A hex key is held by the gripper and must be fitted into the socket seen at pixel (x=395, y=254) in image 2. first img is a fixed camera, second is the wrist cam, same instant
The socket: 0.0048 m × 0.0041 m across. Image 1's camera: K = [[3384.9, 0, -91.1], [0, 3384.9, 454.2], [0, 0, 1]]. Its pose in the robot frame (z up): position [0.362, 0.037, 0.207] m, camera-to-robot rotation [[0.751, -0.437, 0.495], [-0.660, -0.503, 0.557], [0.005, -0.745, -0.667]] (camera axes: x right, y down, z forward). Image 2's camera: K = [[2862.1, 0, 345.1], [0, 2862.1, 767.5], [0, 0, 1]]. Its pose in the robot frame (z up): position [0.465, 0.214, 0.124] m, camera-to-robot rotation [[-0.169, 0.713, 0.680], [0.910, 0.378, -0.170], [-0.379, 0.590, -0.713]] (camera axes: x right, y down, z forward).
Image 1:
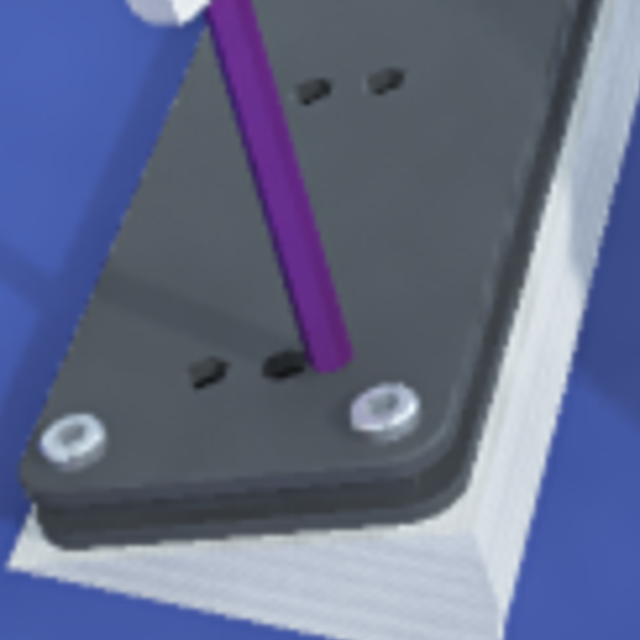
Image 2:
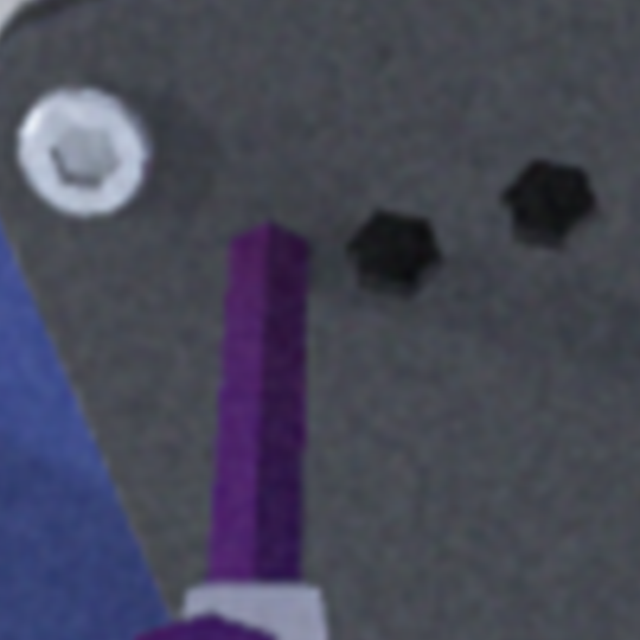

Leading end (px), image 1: [331, 363]
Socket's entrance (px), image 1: [284, 365]
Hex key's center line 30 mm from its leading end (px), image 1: [241, 54]
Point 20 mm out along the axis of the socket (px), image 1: [217, 180]
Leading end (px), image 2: [269, 257]
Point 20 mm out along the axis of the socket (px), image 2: [382, 444]
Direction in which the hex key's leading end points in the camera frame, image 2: [0.00, -0.62, 0.78]
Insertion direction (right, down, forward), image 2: [0.04, -0.53, 0.85]
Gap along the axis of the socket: 1.3 mm
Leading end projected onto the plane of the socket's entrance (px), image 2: [271, 246]
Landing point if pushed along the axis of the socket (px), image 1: [336, 375]
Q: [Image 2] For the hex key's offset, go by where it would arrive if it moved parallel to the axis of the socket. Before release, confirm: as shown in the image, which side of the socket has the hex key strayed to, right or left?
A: Left
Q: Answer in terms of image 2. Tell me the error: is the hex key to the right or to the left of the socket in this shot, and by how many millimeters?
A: To the left, 5.7 millimeters
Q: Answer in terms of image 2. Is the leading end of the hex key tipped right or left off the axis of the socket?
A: Left
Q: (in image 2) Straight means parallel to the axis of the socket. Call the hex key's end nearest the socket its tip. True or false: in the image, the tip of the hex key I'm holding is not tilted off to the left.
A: False
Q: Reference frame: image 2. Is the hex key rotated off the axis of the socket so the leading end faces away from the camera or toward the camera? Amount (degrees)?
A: Toward, 6 degrees
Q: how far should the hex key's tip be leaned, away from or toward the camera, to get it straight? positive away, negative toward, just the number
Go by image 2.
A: +6°
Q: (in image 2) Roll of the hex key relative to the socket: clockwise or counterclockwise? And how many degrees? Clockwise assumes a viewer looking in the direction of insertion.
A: Clockwise, 19 degrees
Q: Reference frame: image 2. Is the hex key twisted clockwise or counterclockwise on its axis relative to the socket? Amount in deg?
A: Clockwise, 19 degrees
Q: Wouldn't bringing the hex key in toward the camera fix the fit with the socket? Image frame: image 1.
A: No
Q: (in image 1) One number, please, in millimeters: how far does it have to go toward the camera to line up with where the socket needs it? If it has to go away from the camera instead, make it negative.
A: -4.1 mm
